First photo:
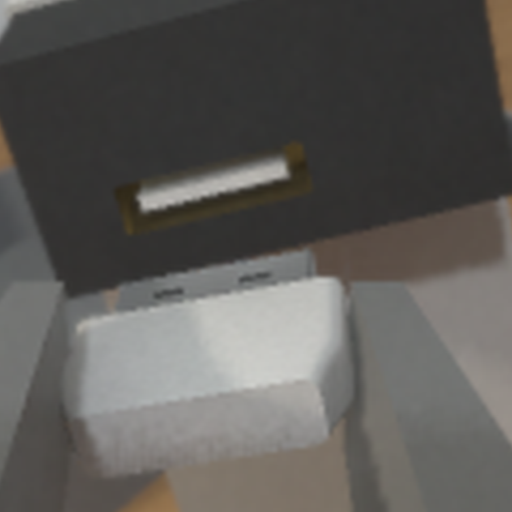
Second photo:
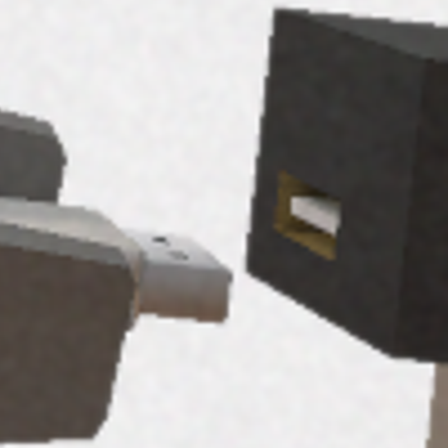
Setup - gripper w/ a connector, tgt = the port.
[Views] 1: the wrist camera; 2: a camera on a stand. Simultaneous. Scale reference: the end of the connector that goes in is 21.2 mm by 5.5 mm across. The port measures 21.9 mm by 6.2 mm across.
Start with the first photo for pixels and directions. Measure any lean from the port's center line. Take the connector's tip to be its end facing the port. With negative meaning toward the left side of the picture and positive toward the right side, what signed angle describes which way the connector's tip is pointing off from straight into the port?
+3°
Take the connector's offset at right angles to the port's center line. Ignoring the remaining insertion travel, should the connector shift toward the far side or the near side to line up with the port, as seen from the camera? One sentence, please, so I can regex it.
It should shift toward the near side.
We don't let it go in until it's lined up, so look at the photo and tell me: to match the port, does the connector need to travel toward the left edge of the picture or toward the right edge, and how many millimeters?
Toward the left edge, 2 mm
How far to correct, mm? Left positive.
2 mm
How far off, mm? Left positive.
-2 mm
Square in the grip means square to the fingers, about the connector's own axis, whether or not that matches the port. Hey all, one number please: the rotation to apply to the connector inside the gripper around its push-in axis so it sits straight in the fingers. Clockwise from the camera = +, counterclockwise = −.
14°
